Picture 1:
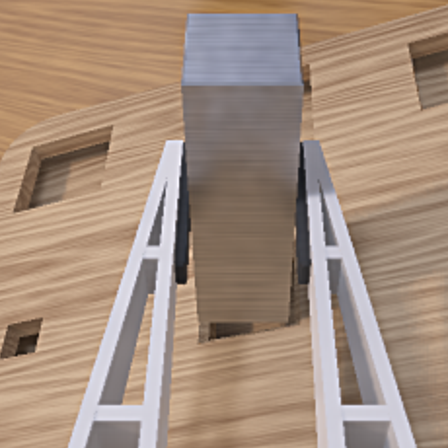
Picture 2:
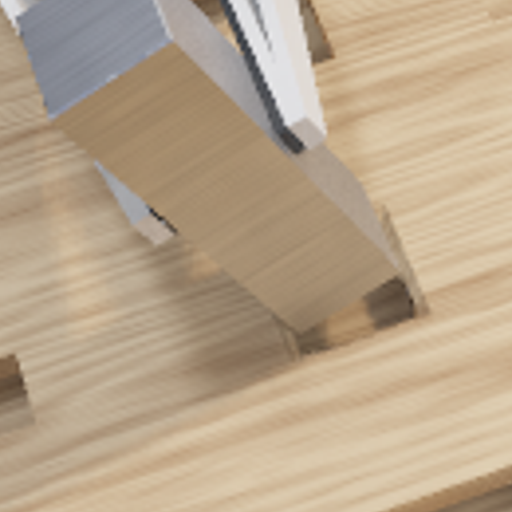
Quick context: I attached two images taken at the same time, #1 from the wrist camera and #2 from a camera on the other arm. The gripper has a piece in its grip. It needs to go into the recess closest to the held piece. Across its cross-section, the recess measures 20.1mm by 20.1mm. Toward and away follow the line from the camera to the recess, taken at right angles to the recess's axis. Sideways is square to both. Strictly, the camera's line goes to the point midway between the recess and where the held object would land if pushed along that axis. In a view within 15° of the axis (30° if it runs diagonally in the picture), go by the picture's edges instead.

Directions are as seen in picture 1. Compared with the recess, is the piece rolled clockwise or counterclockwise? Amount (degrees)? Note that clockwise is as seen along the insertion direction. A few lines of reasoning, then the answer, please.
Across its leading end, its midline runs from (201, 286) to (284, 286)
Matched to the recess, that would run from (201, 286) to (284, 287)
So it's rolled about 1° counterclockwise
Answer: Counterclockwise, 1 degree
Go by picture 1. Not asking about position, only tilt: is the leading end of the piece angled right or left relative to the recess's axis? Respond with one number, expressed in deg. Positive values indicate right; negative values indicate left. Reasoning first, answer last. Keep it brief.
Leading end at (243, 286)
50 mm back along its center line: (242, 119)
If it were straight, that would be at (147, 126)
The difference has a component of 84.6 px right
At about 5.56 px/mm, that's 84.6 / 5.56 = 15.2 mm
Its top leans asin(15.2 / 50) = 18° that way, so its leading end points left
Answer: -18
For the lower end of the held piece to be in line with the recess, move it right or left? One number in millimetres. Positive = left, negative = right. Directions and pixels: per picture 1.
-0.8
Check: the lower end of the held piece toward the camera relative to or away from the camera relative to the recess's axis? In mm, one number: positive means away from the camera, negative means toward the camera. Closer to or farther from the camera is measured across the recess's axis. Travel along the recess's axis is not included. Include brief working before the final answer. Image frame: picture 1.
Picture 1: leading end at (243, 286), recess at (249, 290)
Picture 2: leading end at (332, 259), recess at (339, 282)
Let g be the gap along the axis, d the offset away from picture 1's camera, and s the offset to the right in picture 1
s ≈ -0.8 mm
In picture 1 it looks 1.4 mm out along the axis: 0.67 g + 0.74 d = 1.4
In picture 2 it looks 3.7 mm out along the axis: 0.58 g - 0.69 d - 0.44 s = 3.7
Solving: g = 3.9 mm, d = -1.6 mm
Answer: -1.6
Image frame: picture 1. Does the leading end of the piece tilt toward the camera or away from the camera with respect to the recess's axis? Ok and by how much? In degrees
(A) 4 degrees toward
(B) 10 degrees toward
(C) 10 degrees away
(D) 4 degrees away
C
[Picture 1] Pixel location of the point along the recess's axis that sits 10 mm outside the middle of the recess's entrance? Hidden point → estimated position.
(233, 263)
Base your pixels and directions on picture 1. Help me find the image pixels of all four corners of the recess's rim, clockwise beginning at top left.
(210, 264), (291, 246), (292, 319), (205, 336)
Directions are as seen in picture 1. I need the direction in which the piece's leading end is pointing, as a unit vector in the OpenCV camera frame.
[0.00, 0.71, 0.71]
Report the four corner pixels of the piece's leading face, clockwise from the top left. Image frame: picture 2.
(268, 246), (362, 188), (400, 272), (302, 332)
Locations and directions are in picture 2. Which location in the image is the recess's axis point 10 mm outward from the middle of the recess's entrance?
(331, 246)
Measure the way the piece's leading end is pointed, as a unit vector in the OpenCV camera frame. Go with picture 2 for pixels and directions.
[0.36, 0.35, 0.87]
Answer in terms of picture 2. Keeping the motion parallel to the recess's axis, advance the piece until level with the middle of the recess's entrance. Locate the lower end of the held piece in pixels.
(336, 273)
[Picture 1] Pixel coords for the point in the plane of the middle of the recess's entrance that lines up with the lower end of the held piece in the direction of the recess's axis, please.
(249, 296)
